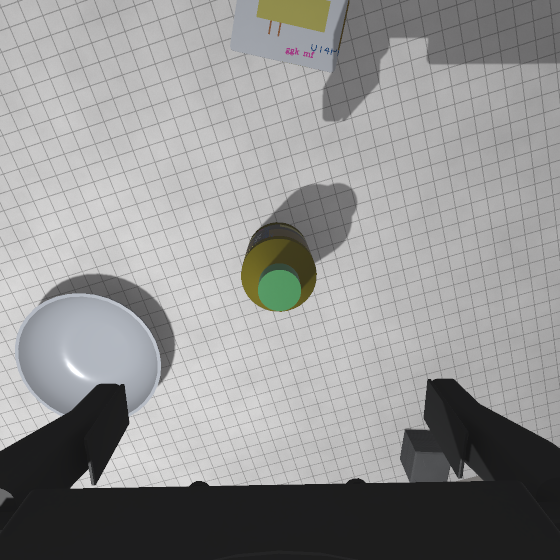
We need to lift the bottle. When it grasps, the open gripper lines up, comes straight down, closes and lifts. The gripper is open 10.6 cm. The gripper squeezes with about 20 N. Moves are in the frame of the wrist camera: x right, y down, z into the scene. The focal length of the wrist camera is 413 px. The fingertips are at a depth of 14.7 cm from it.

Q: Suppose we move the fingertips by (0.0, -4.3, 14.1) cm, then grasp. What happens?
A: It's held firmly, and lifts cleanly.
